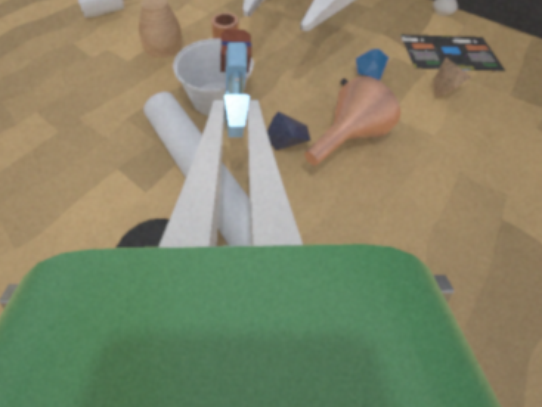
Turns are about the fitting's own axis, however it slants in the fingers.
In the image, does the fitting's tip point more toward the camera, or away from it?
away
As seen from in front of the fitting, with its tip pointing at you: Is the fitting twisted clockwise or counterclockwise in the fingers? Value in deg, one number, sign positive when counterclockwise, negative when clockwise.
4
